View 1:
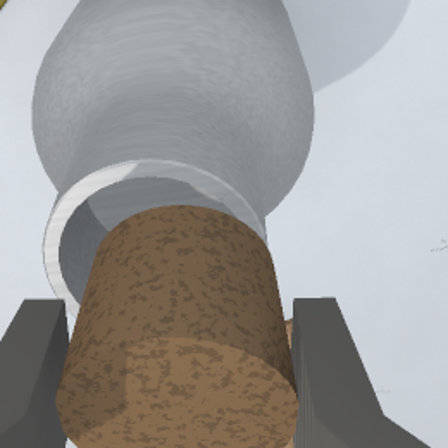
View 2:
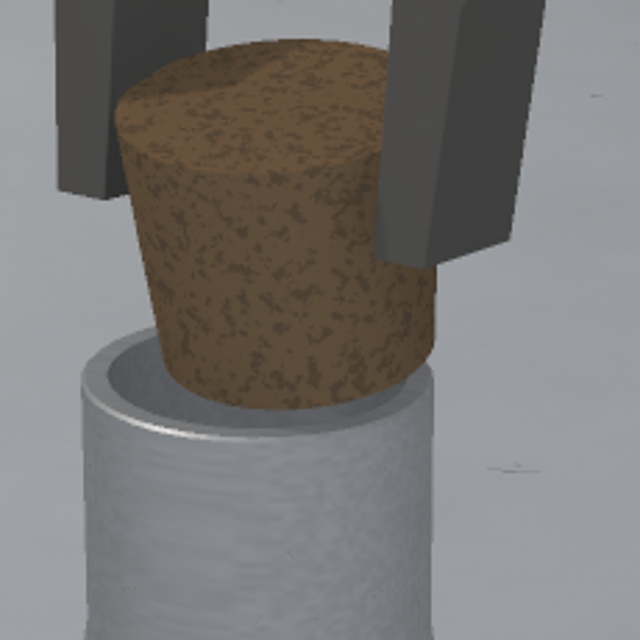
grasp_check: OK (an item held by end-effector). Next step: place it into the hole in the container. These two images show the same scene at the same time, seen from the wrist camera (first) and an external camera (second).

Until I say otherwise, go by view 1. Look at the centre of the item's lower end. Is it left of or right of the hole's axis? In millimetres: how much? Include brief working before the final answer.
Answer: Leading end at x=183, y=276, hole at x=154, y=263
Gap along the axis ≈ 4.4 mm
Pushed straight in, it lands at x=184, y=261
Its miss has a component of 30.0 px right
Scale that way ≈ 5.98 px/mm
Offset = 30.0 / 5.98 = 5.0 mm
Final answer: 5.0 mm right
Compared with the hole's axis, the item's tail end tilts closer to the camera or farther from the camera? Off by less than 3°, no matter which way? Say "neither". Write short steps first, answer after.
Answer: If it were straight, the item would be seen about 35° from end-on
It's seen about 44° from end-on
Its tail end leans 44 - 35 = 9° farther from the camera, so its leading end points closer to the camera
Final answer: Farther
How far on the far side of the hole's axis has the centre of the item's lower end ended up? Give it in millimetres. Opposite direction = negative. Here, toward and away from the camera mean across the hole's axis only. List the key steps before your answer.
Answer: View 1: leading end at x=183, y=276, hole at x=154, y=263
View 2: leading end at x=299, y=344, hole at x=258, y=373
Let g be the gap along the axis, d the offset away from view 1's camera, and s the offset to the right in view 1
s ≈ 5.0 mm
In view 1 it looks 1.6 mm out along the axis: 0.56 g + 0.83 d - 0.03 s = 1.6
In view 2 it looks 3.2 mm out along the axis: 0.93 g - 0.28 d - 0.23 s = 3.2
Solving: g = 4.4 mm, d = -0.9 mm
Final answer: -0.9
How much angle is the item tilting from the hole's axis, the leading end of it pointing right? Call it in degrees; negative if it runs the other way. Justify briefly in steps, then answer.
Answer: Leading end at x=183, y=276
20 mm back along its center line: x=179, y=371
If it were straight, that would be at x=178, y=357
The difference has a component of 1.9 px right
At about 7.02 px/mm, that's 1.9 / 7.02 = 0.3 mm
Its tail end leans asin(0.3 / 20) = 1° that way, so its leading end points left
Final answer: -1
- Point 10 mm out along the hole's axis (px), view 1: x=150, y=298
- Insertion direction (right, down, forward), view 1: [0.02, -0.56, 0.83]
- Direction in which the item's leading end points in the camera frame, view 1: [0.02, -0.68, 0.73]
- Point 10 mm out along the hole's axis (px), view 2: x=257, y=287
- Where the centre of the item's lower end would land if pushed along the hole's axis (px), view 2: x=299, y=381
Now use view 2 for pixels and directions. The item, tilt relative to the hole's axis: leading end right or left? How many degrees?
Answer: 5° right
